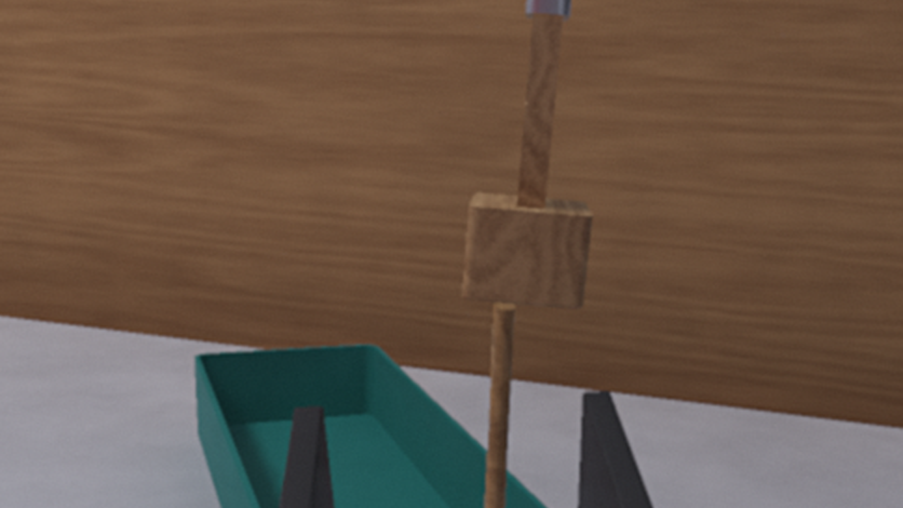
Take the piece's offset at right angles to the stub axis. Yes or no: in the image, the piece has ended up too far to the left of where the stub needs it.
No
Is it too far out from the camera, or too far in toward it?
Too far in toward the camera, 25.6 mm.
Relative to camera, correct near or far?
Far
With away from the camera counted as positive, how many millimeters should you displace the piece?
25.6 mm
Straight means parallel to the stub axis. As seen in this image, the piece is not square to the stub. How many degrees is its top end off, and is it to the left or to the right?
2 degrees, to the right
